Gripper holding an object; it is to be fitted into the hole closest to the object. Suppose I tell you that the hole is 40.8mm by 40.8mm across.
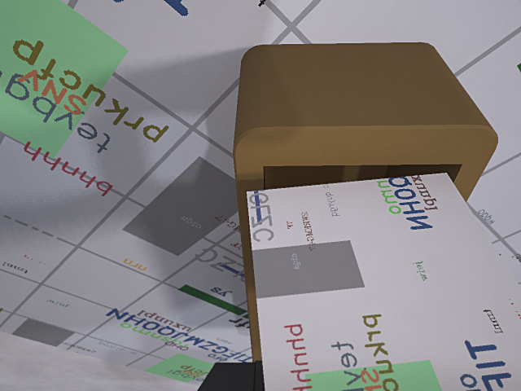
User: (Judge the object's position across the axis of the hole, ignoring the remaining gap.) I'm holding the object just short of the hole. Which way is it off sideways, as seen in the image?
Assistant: Left.
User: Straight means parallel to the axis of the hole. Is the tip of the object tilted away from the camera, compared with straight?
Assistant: No
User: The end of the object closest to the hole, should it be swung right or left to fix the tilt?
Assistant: It should be swung right.
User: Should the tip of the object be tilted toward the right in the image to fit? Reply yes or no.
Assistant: yes
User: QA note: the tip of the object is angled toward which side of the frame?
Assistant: Left
